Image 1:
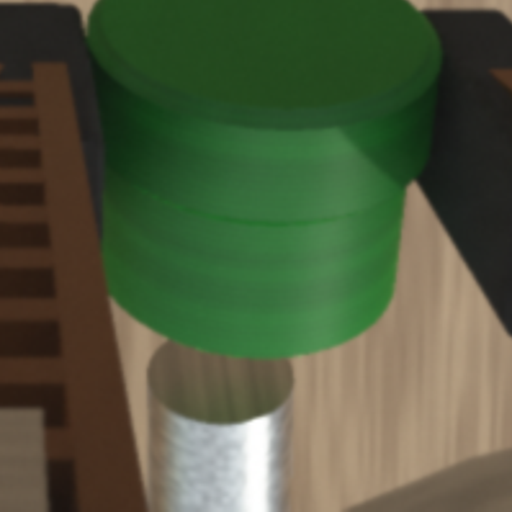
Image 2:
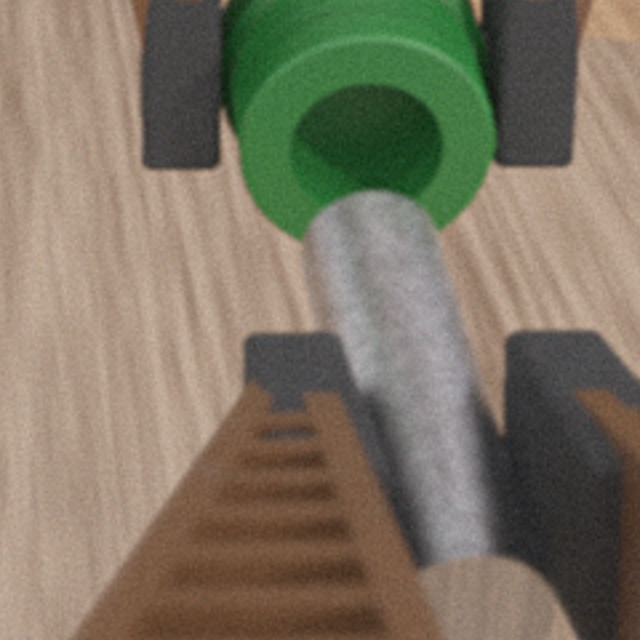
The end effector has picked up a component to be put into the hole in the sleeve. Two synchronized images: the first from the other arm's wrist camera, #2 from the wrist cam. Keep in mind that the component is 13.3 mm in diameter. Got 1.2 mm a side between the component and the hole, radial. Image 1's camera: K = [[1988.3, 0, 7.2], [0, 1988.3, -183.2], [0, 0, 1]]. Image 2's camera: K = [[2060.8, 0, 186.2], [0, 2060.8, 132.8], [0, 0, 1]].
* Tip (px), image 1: [220, 374]
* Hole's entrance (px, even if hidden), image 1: [243, 264]
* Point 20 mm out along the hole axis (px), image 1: [229, 447]
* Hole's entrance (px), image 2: [366, 151]
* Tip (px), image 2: [369, 250]
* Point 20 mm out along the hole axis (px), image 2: [387, 263]
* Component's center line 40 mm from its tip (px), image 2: [445, 538]
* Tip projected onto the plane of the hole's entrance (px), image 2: [356, 173]
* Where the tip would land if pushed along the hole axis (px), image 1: [230, 246]

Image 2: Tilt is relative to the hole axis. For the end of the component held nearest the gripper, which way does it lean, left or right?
right

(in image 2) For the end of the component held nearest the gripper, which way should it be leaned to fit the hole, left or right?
left

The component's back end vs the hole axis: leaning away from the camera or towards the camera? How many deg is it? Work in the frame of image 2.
Away, 1 degree

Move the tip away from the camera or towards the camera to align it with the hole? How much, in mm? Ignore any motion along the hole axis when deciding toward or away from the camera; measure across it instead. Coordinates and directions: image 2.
Towards, 2 mm

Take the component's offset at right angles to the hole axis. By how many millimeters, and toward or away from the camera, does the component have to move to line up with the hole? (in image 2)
2 mm toward the camera.

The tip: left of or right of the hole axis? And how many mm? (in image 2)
Left, 1 mm

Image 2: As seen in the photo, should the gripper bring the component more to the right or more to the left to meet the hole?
It should bring it more to the right.

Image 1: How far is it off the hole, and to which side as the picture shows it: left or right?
1 mm to the left

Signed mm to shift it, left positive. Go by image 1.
-1 mm
